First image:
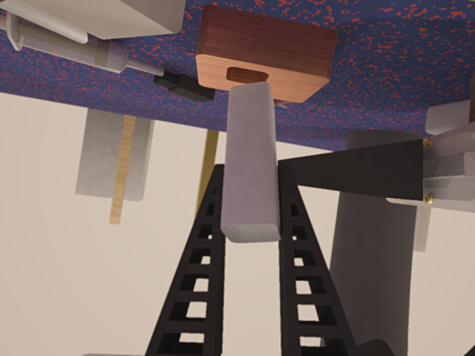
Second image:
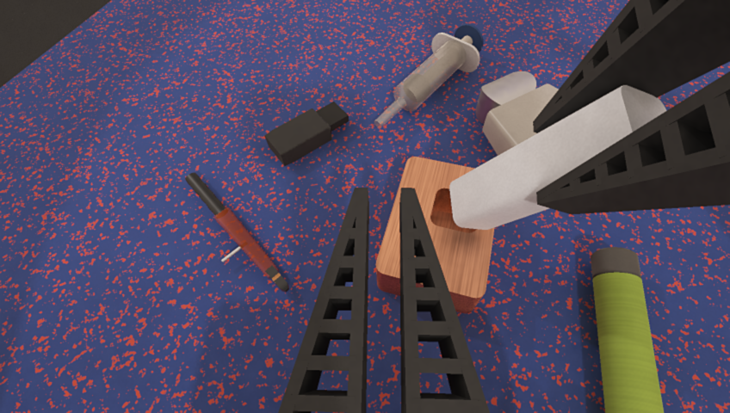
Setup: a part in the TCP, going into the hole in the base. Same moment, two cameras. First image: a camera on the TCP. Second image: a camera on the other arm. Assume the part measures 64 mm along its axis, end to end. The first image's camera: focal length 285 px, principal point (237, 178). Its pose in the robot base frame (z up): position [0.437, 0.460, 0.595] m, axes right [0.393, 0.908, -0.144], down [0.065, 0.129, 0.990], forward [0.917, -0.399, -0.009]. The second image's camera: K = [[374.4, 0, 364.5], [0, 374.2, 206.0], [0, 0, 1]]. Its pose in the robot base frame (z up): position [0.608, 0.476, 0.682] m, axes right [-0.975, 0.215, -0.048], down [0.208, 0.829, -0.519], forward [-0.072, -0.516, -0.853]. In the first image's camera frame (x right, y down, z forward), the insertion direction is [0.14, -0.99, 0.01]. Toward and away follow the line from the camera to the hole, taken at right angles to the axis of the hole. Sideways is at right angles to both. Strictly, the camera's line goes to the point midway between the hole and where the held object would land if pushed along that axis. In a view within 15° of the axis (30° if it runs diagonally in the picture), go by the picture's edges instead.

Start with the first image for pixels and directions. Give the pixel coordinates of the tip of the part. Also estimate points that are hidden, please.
(252, 99)
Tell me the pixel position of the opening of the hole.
(246, 76)
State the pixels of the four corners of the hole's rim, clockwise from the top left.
(227, 65), (270, 73), (262, 86), (225, 80)
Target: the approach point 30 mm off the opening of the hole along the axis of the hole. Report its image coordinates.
(237, 139)
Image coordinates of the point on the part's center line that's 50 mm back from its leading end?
(251, 197)
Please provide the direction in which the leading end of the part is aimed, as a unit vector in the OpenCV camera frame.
[0.03, -0.86, 0.51]
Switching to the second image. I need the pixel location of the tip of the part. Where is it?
(470, 205)
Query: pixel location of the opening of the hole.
(456, 209)
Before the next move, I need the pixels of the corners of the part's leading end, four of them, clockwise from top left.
(448, 179), (486, 185), (492, 230), (454, 226)
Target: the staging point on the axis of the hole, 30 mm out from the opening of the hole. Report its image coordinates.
(469, 165)
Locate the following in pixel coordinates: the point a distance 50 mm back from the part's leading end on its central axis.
(594, 150)
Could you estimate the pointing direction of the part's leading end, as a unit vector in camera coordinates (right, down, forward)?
[-0.43, 0.30, 0.85]
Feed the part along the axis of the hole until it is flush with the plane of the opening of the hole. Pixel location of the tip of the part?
(465, 219)
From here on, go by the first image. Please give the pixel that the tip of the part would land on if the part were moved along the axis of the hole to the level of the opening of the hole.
(255, 75)
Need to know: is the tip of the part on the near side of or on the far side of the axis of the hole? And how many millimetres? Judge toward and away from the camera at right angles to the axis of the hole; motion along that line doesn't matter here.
Near side, 4.1 mm
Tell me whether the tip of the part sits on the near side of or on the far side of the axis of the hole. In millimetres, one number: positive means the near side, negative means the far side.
+4.1
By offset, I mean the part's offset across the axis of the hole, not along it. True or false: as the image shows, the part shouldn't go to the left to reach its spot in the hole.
False
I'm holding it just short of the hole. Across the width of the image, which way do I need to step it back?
To the left.
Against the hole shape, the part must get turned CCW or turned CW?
CW
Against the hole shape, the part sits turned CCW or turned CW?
CCW
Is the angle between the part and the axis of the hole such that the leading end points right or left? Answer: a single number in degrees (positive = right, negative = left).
-5
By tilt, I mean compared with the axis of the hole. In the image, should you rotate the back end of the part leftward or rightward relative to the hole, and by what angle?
Leftward, 5°
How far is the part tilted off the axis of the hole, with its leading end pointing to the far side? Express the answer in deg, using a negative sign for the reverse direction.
+30
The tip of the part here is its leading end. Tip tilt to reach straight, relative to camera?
30° toward the camera.
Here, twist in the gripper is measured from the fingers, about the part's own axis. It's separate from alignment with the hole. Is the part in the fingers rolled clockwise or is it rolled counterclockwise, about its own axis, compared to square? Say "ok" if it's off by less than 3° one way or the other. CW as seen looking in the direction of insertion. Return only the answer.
Counterclockwise
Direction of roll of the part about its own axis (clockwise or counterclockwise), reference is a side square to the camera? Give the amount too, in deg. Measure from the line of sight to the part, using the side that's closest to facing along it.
Counterclockwise, 11°
